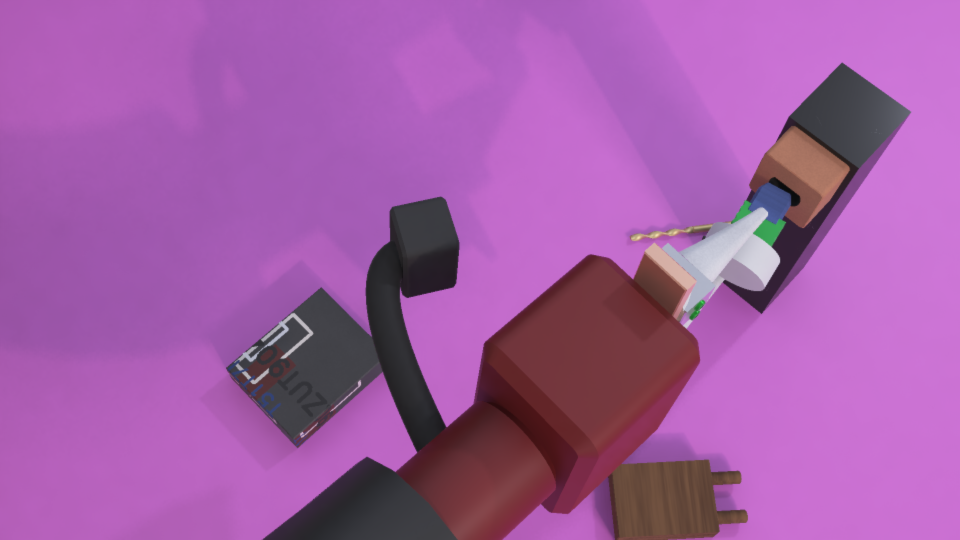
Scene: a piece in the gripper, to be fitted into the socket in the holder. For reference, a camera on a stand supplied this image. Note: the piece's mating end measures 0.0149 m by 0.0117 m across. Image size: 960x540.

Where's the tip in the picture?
(777, 191)
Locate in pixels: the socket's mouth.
(784, 191)
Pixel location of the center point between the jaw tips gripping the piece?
(752, 231)
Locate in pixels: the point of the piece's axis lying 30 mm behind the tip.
(742, 249)
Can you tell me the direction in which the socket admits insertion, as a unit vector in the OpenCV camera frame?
[0.69, -0.65, 0.32]
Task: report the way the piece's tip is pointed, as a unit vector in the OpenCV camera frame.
[0.54, -0.82, 0.19]
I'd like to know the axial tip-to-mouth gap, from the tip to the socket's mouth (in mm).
1.6 mm
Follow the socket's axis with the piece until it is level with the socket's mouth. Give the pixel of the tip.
(780, 188)
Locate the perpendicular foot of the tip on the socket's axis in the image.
(781, 194)
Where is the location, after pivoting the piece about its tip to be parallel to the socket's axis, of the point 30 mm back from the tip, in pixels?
(733, 237)
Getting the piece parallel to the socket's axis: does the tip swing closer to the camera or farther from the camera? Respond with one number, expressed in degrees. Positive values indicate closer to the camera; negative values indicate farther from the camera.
-9
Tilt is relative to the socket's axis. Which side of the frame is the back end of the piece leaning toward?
Right
